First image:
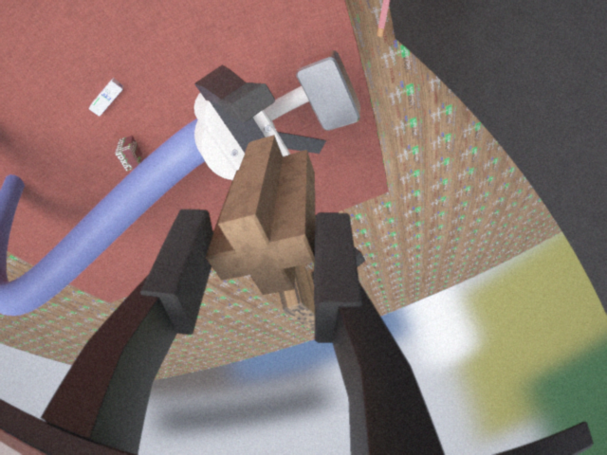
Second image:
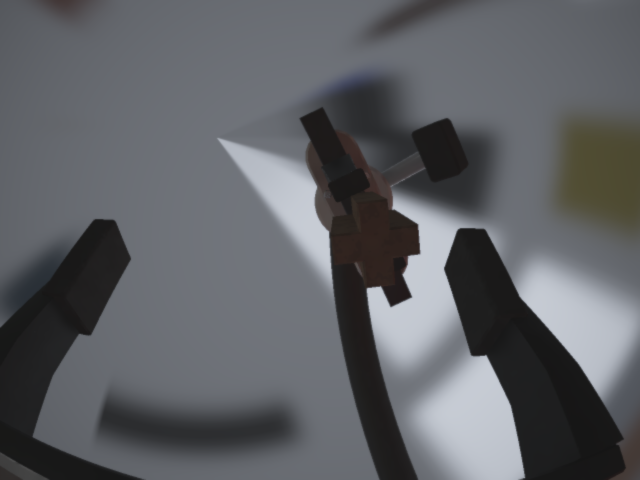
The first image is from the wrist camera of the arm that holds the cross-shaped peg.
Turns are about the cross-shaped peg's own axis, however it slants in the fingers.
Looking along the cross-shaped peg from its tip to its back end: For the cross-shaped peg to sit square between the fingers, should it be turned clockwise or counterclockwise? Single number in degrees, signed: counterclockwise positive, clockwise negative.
+19
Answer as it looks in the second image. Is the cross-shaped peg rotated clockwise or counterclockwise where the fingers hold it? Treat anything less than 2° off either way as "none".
clockwise
